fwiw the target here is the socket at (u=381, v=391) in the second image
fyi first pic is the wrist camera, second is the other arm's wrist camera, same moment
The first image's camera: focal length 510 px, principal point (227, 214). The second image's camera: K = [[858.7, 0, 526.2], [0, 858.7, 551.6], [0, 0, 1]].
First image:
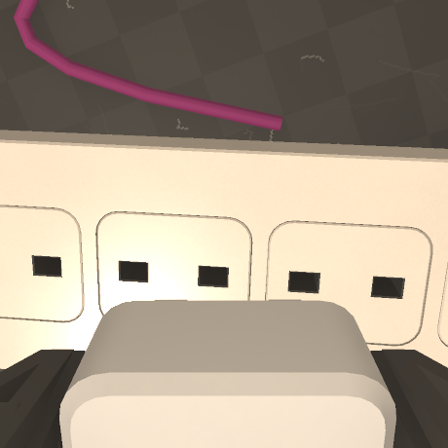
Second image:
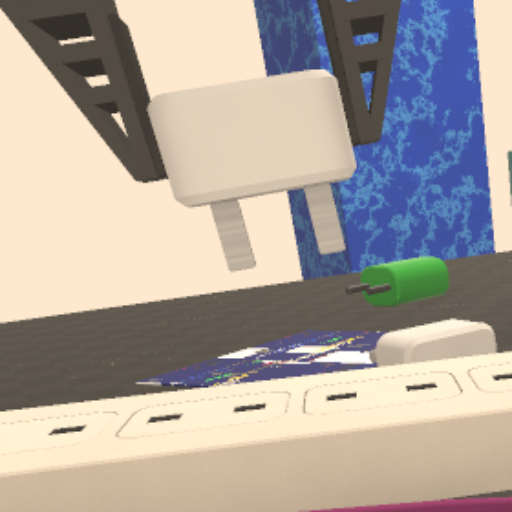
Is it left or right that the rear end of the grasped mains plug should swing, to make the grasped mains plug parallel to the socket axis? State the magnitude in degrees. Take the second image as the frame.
right, 5 degrees
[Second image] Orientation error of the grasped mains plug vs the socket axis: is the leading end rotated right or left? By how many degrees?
right, 5 degrees
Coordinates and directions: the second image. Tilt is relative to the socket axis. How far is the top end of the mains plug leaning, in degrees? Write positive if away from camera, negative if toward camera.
+2°
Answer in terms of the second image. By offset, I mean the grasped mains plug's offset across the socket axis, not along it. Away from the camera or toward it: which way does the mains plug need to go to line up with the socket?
away
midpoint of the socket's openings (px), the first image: (173, 274)
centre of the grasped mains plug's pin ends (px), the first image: (227, 307)
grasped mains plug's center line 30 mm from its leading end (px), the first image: (227, 411)
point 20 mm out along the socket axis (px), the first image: (157, 306)
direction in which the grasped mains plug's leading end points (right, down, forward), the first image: [0.00, -0.31, 0.95]
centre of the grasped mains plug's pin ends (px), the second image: (288, 261)
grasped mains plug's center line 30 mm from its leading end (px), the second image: (252, 126)
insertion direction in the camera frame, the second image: [0.08, 0.91, 0.41]
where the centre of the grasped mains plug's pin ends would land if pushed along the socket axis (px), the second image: (315, 407)
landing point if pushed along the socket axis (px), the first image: (239, 246)
